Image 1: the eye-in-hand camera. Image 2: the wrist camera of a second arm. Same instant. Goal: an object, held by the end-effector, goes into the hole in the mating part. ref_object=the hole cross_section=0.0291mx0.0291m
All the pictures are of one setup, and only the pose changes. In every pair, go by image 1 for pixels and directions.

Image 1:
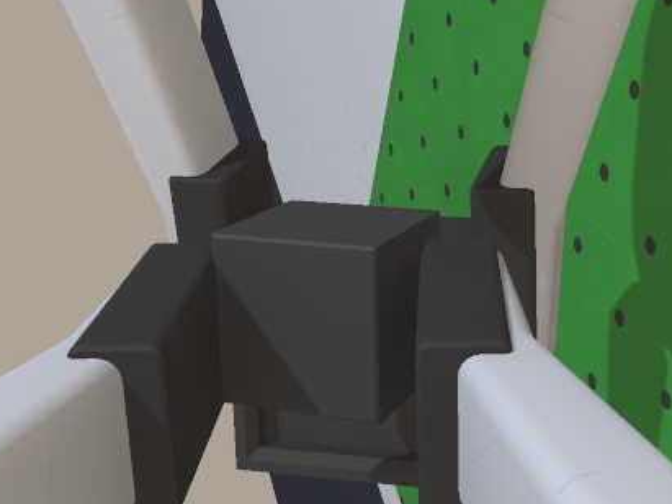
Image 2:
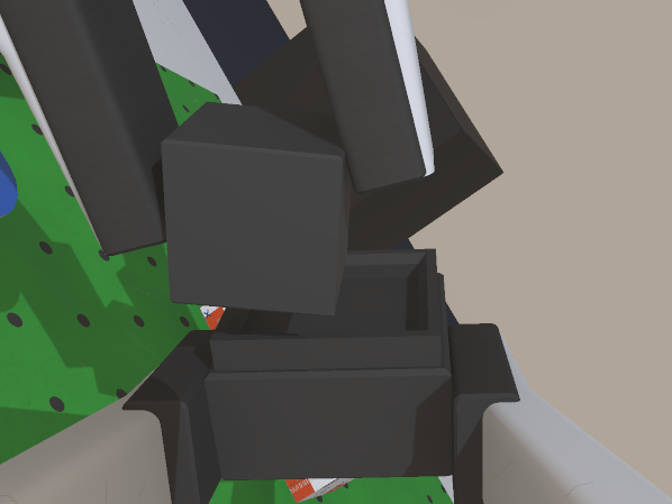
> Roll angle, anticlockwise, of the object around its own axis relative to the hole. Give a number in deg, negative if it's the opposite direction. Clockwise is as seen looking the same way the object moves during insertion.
0
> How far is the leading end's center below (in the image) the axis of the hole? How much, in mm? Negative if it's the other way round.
-18
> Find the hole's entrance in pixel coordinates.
[339, 372]
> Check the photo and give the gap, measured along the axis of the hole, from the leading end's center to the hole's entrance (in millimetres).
11

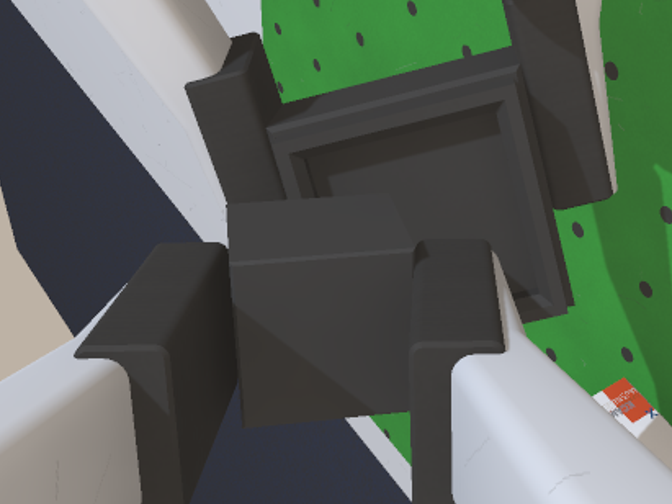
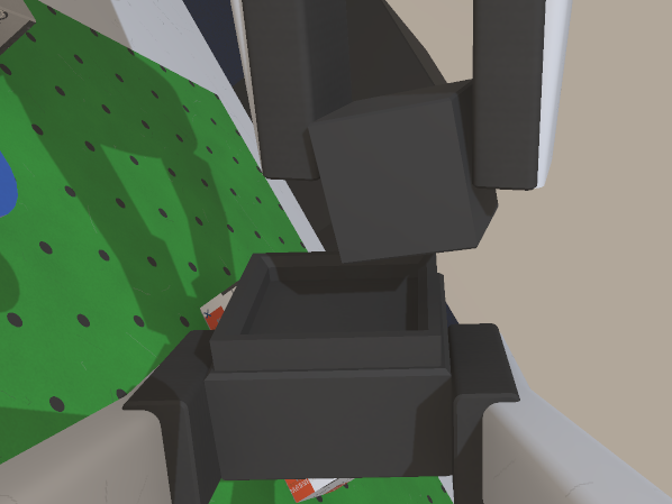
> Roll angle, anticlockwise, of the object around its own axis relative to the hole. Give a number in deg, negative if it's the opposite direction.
-13
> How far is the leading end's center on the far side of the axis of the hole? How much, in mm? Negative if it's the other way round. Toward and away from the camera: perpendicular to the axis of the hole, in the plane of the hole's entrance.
6
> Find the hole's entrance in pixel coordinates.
[423, 230]
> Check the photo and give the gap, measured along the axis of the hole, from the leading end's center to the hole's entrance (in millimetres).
10

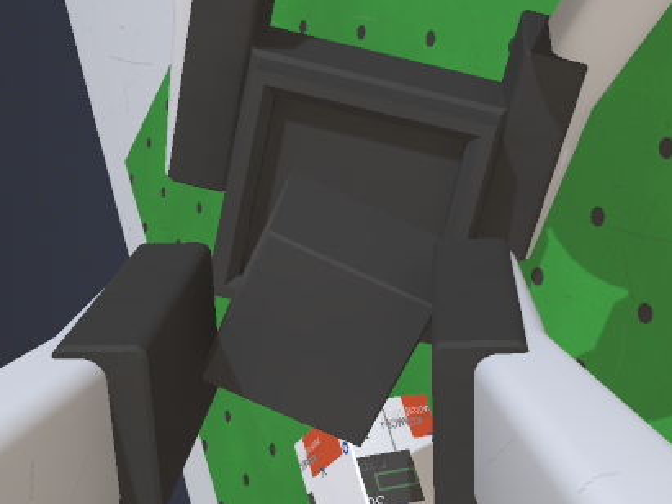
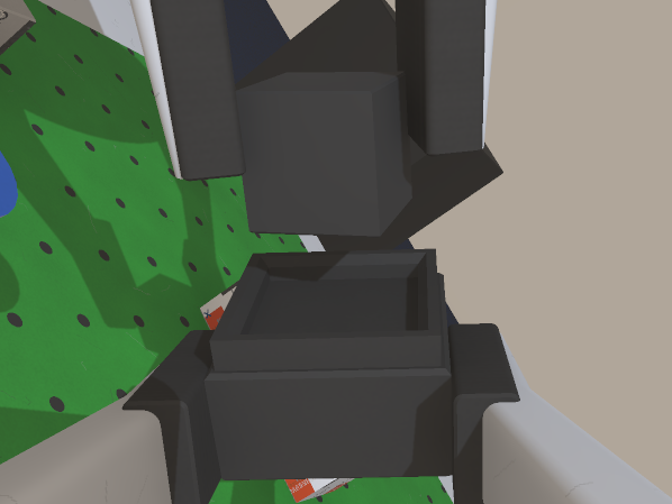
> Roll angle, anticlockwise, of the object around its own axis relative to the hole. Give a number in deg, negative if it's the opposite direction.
-13
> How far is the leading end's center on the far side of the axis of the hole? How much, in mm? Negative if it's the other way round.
5
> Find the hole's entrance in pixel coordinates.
[349, 213]
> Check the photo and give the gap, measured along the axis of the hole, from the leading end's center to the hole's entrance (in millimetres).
12

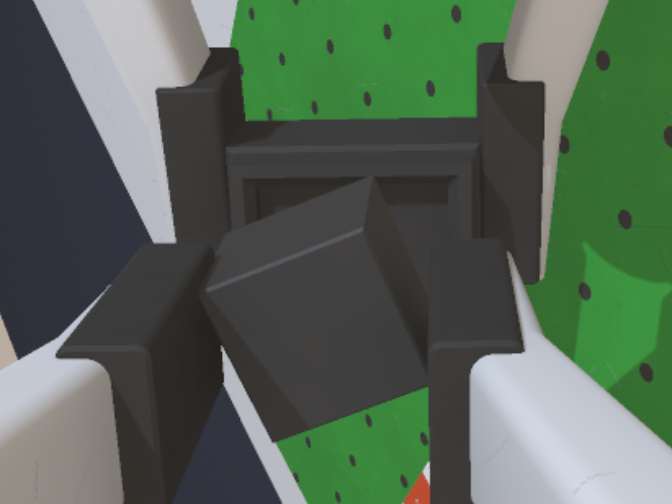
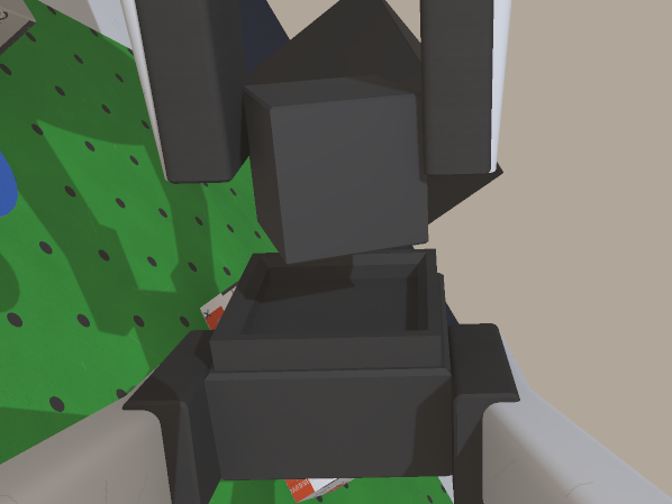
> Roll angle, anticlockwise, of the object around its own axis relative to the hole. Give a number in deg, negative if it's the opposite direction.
21
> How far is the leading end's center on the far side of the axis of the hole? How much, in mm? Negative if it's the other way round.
-5
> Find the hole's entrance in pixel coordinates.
[354, 279]
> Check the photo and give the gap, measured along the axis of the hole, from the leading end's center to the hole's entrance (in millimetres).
13

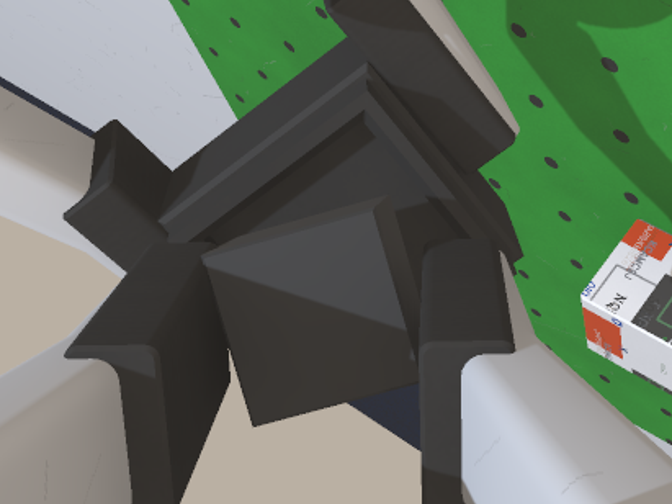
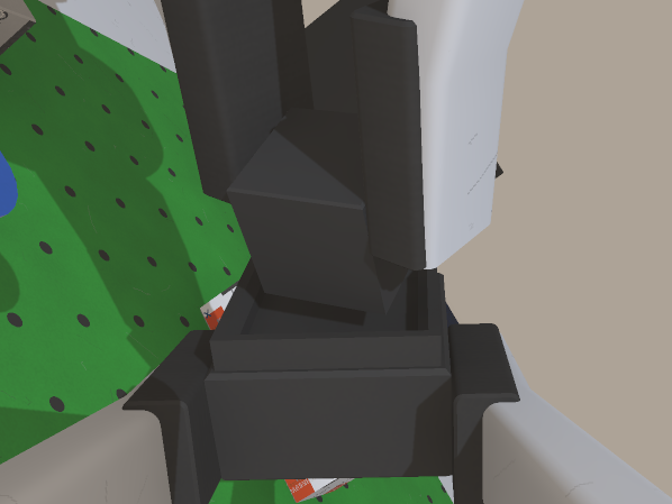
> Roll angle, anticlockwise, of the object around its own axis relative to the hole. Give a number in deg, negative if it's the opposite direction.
-21
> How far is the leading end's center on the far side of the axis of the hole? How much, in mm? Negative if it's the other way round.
3
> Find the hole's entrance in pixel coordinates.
[345, 257]
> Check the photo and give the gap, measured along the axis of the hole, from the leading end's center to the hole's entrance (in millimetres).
5
